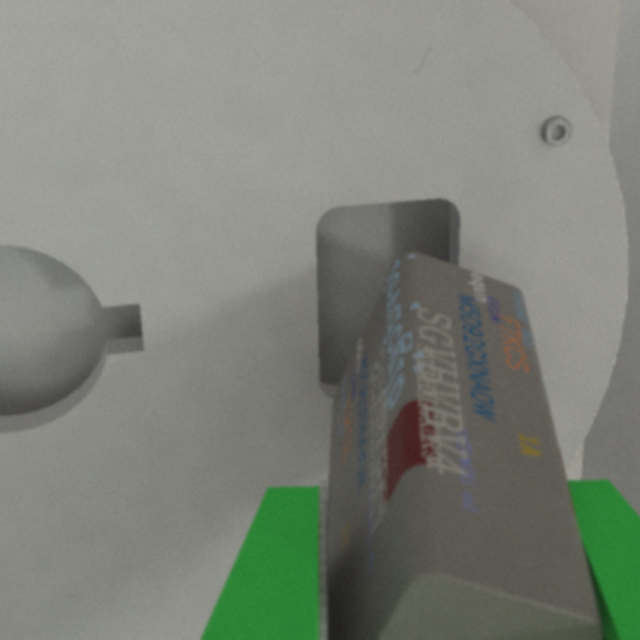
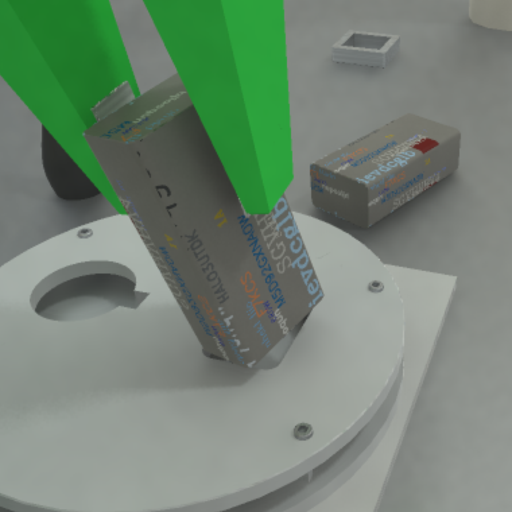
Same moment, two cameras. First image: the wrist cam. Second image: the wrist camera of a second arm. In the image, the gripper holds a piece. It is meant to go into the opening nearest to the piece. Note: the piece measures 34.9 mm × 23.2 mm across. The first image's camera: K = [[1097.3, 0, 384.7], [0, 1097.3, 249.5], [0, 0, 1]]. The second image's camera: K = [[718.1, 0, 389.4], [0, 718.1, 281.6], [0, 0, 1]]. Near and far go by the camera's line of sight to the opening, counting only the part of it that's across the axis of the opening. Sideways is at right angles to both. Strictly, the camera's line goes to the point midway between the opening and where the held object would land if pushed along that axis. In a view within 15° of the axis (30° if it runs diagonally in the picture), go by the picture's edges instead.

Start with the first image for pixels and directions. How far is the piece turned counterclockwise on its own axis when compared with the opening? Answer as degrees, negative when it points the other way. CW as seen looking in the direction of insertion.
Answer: -20.8
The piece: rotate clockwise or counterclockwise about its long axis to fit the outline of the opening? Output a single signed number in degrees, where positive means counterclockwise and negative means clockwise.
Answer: 20.8
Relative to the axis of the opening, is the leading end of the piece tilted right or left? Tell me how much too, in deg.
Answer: Right, 14.6 deg
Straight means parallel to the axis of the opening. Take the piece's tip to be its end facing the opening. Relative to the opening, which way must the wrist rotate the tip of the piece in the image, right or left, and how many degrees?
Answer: Left, 14.6 degrees
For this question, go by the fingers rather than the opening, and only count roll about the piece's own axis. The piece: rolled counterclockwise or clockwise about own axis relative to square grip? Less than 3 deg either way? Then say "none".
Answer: Clockwise
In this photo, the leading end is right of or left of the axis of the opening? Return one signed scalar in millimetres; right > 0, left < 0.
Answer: 1.1
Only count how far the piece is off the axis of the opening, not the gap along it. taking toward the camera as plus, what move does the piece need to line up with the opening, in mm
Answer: +7.7 mm
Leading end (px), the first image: [425, 351]
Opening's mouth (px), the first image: [388, 302]
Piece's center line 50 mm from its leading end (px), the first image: [441, 559]
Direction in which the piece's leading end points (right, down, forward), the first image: [-0.01, -0.47, 0.88]
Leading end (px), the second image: [264, 320]
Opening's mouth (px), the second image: [261, 325]
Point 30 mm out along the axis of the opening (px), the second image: [251, 246]
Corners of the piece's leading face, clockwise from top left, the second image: [199, 348], [276, 277], [328, 294], [250, 371]
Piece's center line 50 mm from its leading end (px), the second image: [198, 181]
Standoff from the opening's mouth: 7.8 mm
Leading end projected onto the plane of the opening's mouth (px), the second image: [266, 340]
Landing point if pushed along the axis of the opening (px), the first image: [413, 331]
